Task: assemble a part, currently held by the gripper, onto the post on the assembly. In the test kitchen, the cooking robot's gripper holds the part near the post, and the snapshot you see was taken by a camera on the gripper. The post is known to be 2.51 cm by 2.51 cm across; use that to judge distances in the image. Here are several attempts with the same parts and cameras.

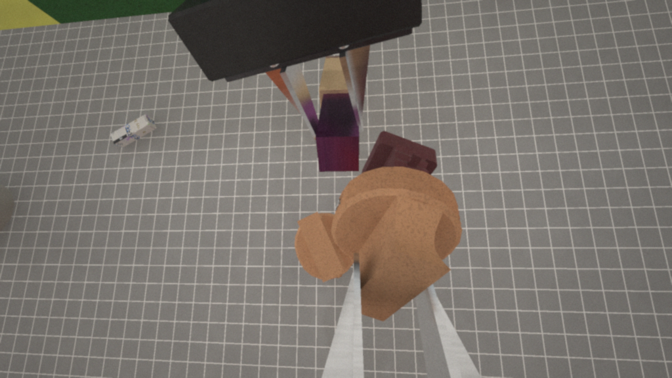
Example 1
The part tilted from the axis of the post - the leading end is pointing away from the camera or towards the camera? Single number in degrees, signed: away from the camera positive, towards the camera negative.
0
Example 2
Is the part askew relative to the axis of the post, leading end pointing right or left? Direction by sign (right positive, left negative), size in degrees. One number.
10
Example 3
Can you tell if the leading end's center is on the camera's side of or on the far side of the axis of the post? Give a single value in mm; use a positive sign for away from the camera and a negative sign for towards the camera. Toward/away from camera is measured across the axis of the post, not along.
5.6
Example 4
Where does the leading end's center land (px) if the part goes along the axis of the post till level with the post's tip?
[395, 156]
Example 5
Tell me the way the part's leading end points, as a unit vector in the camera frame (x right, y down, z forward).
[0.20, -0.67, 0.71]
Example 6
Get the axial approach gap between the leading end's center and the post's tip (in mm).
5.2

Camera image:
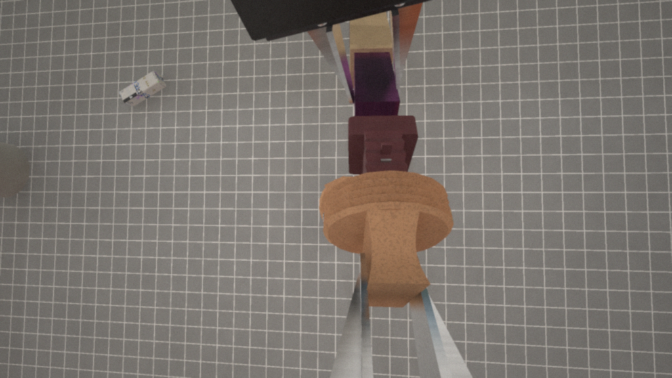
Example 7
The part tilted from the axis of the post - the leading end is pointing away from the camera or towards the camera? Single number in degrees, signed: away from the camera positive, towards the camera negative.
-8
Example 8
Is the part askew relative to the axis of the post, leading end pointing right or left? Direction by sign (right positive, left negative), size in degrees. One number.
2
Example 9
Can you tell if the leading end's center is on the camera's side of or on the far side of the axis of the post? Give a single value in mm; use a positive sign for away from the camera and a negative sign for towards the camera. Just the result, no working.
-3.2
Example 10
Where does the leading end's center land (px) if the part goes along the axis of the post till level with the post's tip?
[376, 115]
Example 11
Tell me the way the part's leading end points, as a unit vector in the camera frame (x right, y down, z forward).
[0.04, -0.85, 0.52]
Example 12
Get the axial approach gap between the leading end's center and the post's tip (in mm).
20.6

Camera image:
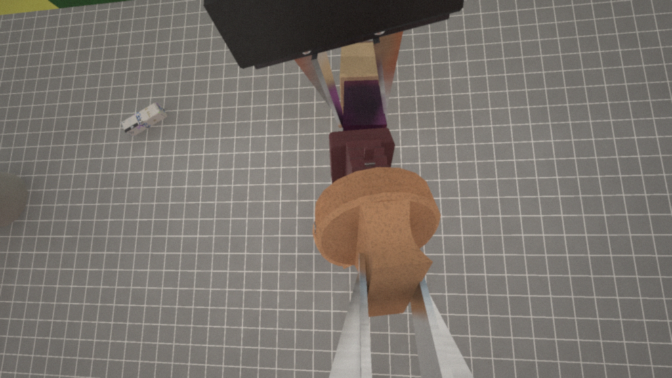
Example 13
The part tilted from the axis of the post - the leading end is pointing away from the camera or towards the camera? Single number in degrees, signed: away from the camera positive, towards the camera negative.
-5
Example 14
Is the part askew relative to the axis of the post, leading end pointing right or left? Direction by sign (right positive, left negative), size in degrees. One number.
-7
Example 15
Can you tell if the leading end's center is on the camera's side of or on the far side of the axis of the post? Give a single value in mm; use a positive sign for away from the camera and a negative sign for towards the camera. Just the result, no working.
-1.1
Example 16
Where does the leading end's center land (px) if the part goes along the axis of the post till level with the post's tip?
[357, 142]
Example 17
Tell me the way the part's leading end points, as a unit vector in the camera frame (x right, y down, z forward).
[-0.10, -0.75, 0.65]
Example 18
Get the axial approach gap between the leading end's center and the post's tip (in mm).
10.6

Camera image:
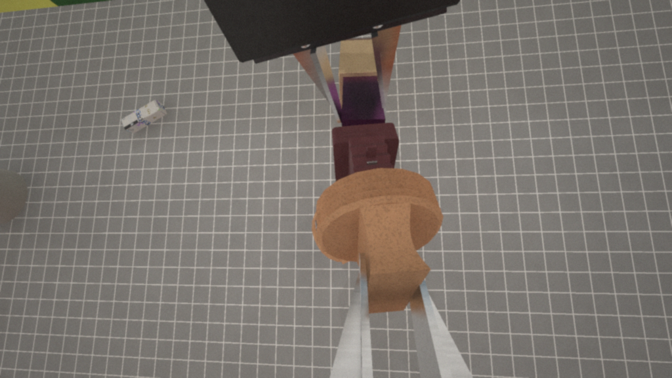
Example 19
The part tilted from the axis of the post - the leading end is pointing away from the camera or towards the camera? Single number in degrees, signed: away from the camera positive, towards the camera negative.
-9
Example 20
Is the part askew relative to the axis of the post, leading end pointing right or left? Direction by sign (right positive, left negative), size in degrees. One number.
-5
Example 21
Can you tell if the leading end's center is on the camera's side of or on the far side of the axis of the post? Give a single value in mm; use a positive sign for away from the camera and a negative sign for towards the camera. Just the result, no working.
-3.0
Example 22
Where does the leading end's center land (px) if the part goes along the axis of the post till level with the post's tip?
[361, 134]
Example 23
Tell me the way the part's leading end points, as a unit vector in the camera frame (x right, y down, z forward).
[-0.07, -0.79, 0.61]
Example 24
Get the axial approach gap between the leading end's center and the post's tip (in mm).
13.9

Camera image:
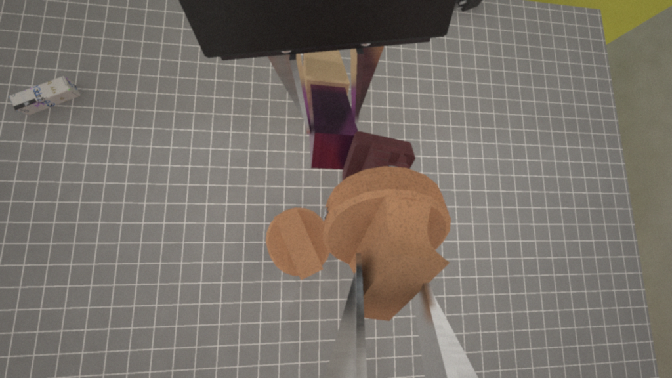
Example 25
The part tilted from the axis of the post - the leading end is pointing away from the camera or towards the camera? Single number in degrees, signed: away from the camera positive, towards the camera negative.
2
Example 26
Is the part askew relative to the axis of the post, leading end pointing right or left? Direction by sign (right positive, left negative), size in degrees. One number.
7
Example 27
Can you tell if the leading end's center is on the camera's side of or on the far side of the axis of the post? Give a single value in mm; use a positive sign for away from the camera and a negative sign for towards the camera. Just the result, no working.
9.0
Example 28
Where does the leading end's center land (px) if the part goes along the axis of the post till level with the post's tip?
[373, 154]
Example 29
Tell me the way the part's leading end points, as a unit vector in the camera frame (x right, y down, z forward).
[0.03, -0.70, 0.71]
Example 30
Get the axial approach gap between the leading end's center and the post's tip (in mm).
4.5

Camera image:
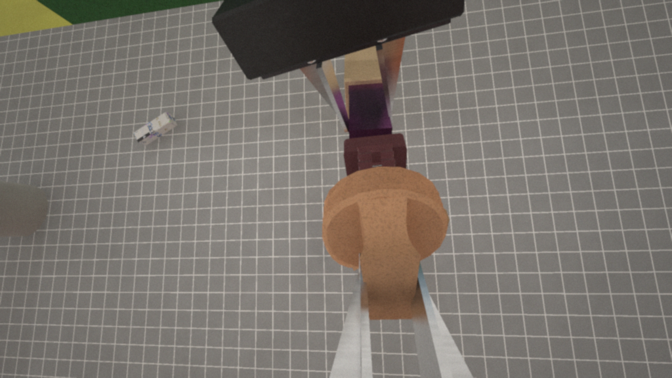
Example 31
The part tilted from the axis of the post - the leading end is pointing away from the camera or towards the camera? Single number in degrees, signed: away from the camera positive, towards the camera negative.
0
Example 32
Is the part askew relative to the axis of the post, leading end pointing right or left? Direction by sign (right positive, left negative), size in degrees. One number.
0
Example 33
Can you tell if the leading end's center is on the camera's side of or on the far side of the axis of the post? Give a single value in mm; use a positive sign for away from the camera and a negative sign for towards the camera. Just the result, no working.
1.7
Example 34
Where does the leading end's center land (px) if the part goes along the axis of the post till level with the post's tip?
[373, 148]
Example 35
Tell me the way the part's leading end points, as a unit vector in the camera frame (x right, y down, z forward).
[0.03, -0.70, 0.71]
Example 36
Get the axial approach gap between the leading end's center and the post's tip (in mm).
10.4

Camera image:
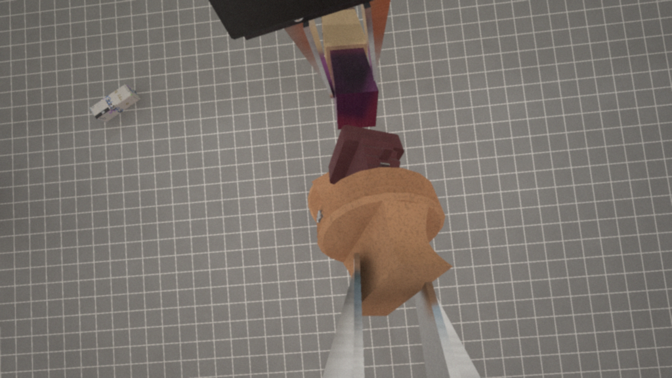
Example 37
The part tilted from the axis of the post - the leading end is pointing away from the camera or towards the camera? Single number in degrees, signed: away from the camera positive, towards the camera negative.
0
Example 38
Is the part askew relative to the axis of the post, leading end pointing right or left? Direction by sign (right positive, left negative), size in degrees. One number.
0
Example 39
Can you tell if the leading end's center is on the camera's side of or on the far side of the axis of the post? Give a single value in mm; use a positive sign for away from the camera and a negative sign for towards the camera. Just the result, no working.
7.6
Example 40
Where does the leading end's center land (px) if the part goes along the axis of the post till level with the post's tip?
[355, 122]
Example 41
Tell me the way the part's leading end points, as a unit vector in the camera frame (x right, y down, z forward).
[-0.07, -0.75, 0.65]
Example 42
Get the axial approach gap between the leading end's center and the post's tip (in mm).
29.4

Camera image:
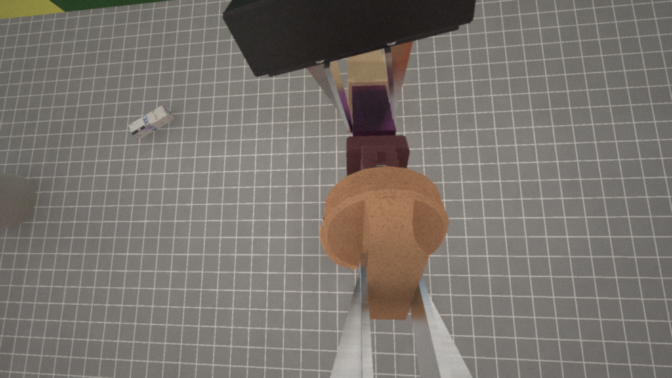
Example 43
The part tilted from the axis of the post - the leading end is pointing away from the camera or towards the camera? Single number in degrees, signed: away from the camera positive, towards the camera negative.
0
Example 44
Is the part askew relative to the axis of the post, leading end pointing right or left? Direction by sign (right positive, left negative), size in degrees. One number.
0
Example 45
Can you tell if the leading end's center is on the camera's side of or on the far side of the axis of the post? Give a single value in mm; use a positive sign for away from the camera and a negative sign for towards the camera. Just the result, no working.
0.0
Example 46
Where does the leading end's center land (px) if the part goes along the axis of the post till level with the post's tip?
[373, 148]
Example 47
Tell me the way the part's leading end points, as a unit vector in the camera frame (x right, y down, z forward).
[0.03, -0.70, 0.71]
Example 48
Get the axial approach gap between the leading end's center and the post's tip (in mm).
11.0
